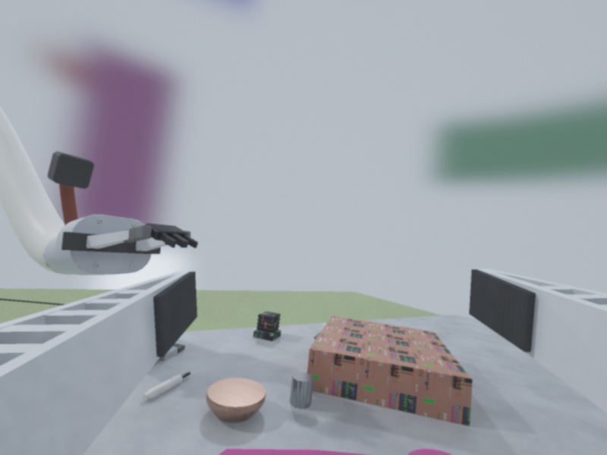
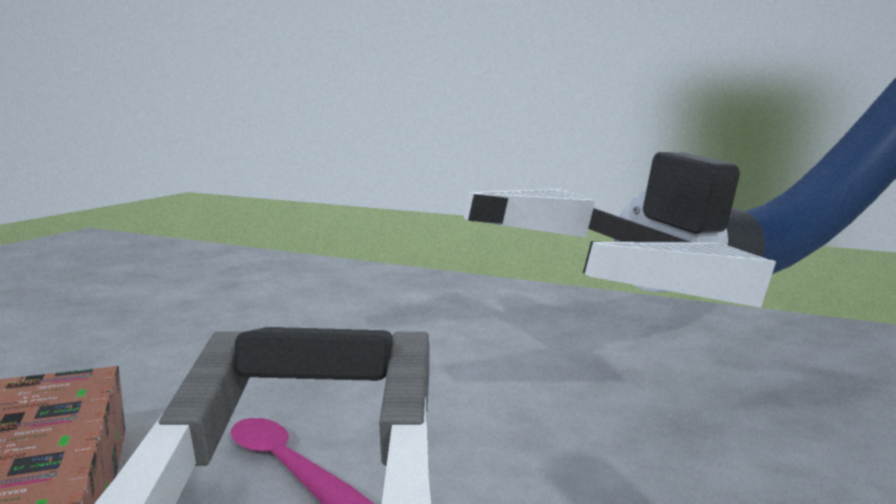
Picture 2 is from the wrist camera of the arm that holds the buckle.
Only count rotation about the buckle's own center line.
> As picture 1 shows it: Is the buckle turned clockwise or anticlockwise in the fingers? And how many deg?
Anticlockwise, 2°

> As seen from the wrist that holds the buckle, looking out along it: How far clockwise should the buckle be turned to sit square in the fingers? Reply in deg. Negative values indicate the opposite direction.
-2

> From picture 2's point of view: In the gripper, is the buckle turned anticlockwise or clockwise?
Clockwise
